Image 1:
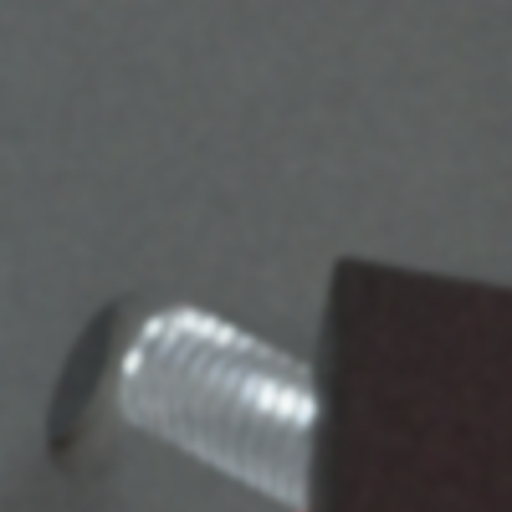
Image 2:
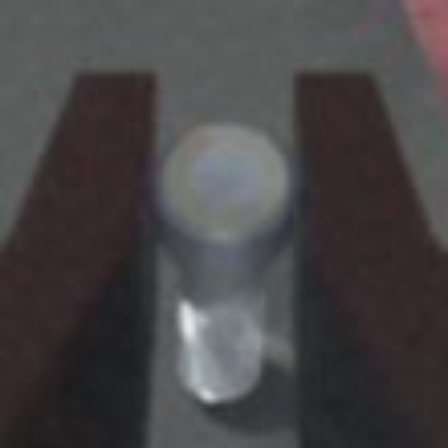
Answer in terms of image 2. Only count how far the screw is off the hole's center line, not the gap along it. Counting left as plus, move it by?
-3 mm
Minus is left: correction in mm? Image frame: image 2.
3 mm
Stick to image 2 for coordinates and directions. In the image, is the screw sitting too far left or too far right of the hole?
Left
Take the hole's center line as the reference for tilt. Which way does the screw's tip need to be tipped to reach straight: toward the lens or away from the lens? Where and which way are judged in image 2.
Toward the lens, by 7°.
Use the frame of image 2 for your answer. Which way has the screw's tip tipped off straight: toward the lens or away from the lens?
Away from the lens, by 7°.
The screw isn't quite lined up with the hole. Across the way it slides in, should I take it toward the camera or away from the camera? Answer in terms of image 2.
away
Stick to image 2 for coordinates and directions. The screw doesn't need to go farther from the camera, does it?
Yes, it does.
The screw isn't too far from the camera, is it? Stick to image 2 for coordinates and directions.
No, it isn't.
